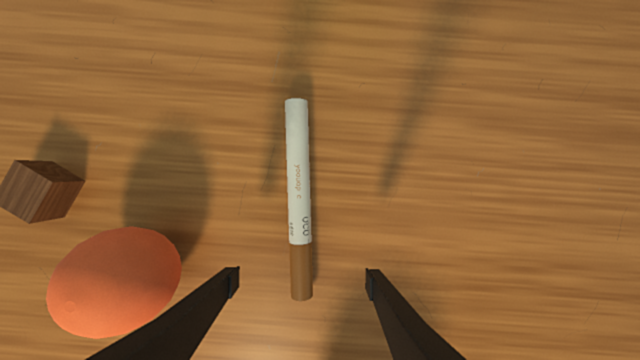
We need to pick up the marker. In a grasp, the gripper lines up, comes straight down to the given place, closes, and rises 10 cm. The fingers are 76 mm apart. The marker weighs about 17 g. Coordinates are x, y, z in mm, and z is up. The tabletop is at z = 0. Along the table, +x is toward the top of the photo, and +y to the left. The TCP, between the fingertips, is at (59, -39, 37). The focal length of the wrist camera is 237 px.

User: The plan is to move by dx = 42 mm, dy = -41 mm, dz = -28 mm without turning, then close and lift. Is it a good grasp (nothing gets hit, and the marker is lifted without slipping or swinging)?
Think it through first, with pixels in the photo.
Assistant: Open fingertips: (309, 201) and (415, 202)
Their height above the table: 9 mm
Way in: a finger hits the marker at (299, 208).
Answer: No.
